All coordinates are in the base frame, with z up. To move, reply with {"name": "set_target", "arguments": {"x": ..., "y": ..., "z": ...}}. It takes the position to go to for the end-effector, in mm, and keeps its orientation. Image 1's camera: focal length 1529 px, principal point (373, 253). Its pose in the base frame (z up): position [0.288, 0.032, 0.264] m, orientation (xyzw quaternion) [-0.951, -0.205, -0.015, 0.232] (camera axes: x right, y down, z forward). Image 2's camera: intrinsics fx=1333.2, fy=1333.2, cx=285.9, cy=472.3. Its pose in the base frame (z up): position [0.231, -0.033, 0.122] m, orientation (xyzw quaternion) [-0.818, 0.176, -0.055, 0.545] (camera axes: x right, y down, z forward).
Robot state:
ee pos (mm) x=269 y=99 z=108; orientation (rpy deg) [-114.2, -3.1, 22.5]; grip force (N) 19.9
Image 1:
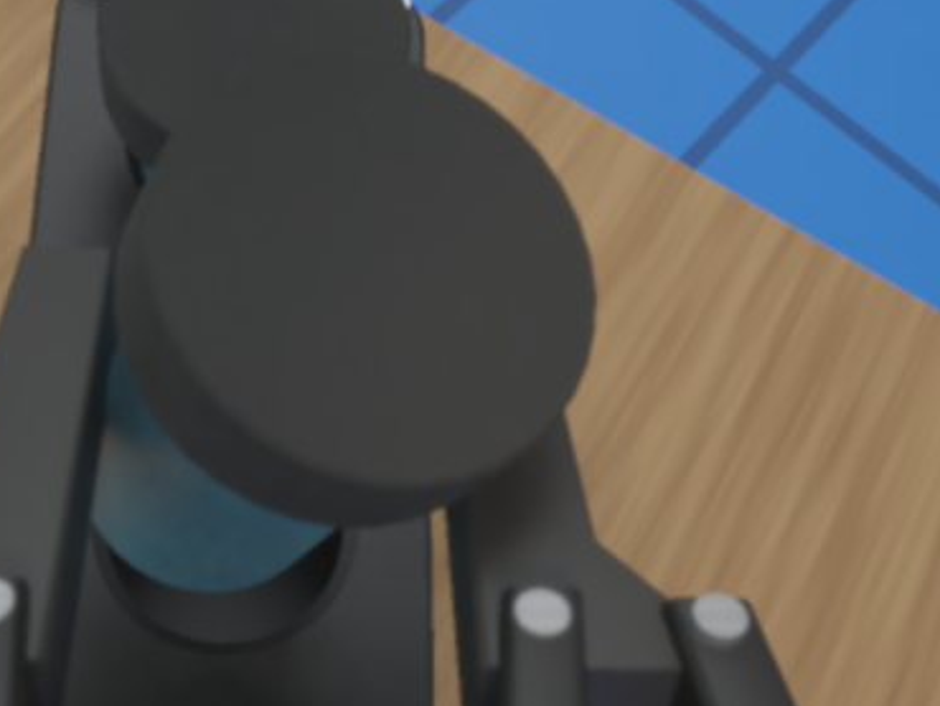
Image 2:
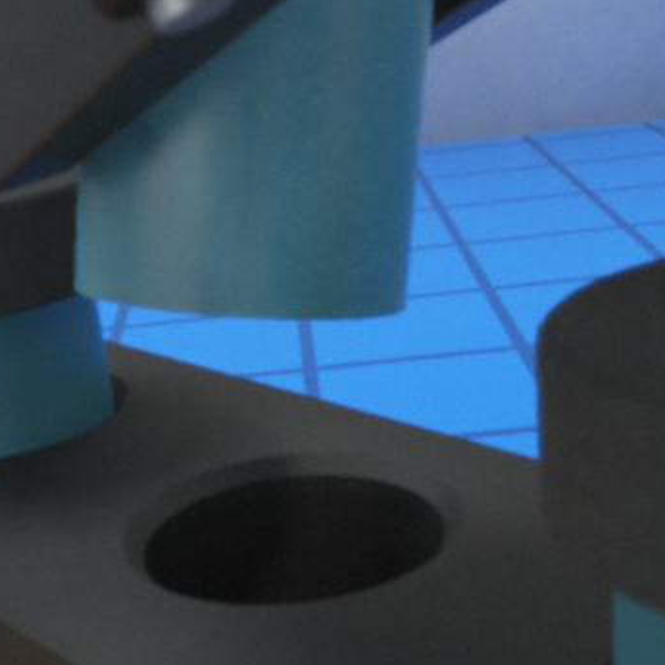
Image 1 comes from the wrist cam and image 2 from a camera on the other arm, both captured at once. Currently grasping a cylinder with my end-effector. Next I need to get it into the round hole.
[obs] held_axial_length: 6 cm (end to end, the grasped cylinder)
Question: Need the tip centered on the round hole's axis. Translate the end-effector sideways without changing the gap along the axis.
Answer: {"name": "set_target", "arguments": {"x": 272, "y": 100, "z": 108}}
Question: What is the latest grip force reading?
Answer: 19.9 N
